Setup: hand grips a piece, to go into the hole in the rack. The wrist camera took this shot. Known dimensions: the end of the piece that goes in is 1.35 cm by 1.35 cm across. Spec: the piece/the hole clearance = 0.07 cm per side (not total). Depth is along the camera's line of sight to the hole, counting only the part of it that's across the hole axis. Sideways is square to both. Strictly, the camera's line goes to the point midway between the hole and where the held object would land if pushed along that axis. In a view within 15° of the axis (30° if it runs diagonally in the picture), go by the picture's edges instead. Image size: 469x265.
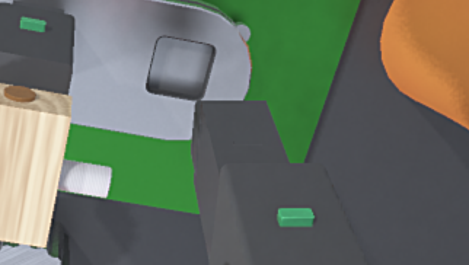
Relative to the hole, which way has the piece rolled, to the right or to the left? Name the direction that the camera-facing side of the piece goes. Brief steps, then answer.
Across its tip, its midline runs from (193, 126) to (254, 126)
Matched to the hole, that would run from (194, 121) to (253, 131)
So it's rolled about 11° to the left
Answer: Left

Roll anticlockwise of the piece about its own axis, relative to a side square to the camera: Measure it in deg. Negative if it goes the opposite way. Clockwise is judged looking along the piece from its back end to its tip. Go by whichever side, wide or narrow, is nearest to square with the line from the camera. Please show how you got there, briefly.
Across its tip, its midline runs from (193, 126) to (254, 126)
Square to the camera, that would run from (194, 135) to (254, 118)
So it's rolled about 19° clockwise
Answer: -19

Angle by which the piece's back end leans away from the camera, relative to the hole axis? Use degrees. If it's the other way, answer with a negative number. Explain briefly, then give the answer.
Tip at (224, 126)
30 mm back along its center line: (248, 214)
If it were straight, that would be at (250, 194)
The difference has a component of 19.3 px further from the camera
At about 4.84 px/mm, that's 19.3 / 4.84 = 4.0 mm
Its back end leans asin(4.0 / 30) = 8° that way, so its tip points nearer to the camera
Answer: 8
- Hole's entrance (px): (180, 69)
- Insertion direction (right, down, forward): [0.00, -0.45, 0.89]
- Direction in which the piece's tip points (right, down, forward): [0.00, -0.57, 0.82]
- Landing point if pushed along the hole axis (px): (199, 64)
